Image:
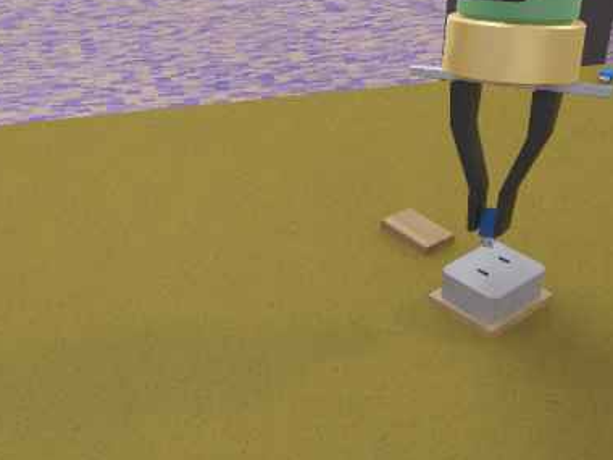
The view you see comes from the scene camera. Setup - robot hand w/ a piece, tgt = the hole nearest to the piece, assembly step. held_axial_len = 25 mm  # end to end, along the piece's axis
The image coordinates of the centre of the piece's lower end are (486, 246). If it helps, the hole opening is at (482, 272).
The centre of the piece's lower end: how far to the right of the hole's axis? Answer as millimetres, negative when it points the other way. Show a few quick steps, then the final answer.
Lower end at (486, 246), hole at (482, 272)
Gap along the axis ≈ 22.4 mm
Pushed straight in, it lands at (482, 275)
Its miss has a component of 0.6 px right
Scale that way ≈ 1.64 px/mm
Offset = 0.6 / 1.64 = 0.4 mm
Answer: 0.4
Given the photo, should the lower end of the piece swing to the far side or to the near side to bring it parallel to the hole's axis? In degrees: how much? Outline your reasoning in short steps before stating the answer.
If it were straight, the piece would be seen about 57° from end-on
It's seen about 73° from end-on
Its tail end leans 73 - 57 = 16° to the far side, so its lower end points to the near side
Answer: 16° to the far side
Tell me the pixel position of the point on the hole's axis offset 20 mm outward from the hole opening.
(486, 246)
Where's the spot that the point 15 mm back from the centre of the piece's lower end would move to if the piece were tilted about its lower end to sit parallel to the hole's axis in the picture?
(489, 226)
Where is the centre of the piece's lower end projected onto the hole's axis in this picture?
(486, 243)
